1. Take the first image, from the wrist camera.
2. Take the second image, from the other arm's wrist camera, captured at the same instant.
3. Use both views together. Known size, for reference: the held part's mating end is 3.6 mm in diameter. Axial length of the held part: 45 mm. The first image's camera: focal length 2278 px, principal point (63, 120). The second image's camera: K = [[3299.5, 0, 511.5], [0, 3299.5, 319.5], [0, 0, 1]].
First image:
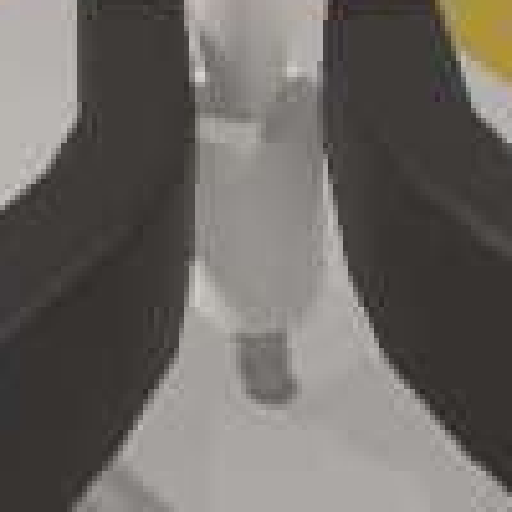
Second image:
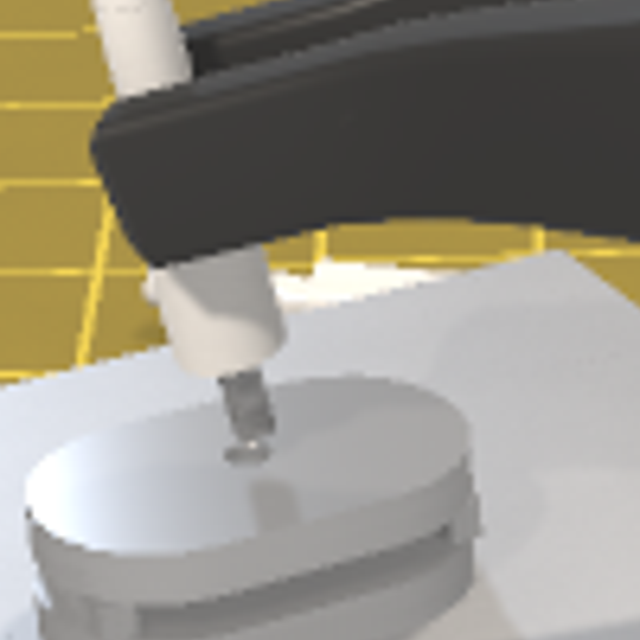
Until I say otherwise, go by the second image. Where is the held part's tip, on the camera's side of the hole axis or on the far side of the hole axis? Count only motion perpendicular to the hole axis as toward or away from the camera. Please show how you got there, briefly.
The second image: tip at (255, 430), hole at (247, 453)
The first image: tip at (264, 373), hole at (272, 384)
Let g be the gap along the axis, d the offset away from the second image's camera, and s the offset to the right in the second image
s ≈ 0.8 mm
In the second image it looks 1.9 mm out along the axis: 0.88 g + 0.48 d = 1.9
In the first image it looks -0.6 mm across the axis (right is positive): 0.89 d + 0.46 s = -0.6
Solving: g = 2.8 mm, d = -1.1 mm
=> Camera's side

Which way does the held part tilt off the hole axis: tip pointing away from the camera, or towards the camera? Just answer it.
Away

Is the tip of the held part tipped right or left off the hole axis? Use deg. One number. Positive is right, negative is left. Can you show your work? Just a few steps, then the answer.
Tip at (255, 430)
30 mm back along its center line: (163, 112)
If it were straight, that would be at (233, 96)
The difference has a component of 71.2 px left
At about 12.73 px/mm, that's 71.2 / 12.73 = 5.6 mm
Its top leans asin(5.6 / 30) = 11° that way, so its tip points right
=> 11

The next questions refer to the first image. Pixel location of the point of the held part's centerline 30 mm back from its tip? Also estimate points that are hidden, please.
(243, 36)

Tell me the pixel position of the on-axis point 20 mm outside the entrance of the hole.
(292, 206)

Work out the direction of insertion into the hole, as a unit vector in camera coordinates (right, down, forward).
[0.00, 0.68, 0.73]

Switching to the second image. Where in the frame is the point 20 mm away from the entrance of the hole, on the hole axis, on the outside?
(232, 237)

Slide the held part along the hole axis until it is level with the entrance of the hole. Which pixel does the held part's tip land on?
(257, 459)

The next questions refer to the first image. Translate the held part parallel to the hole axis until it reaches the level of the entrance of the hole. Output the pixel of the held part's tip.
(261, 396)

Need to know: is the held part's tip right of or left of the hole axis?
Left
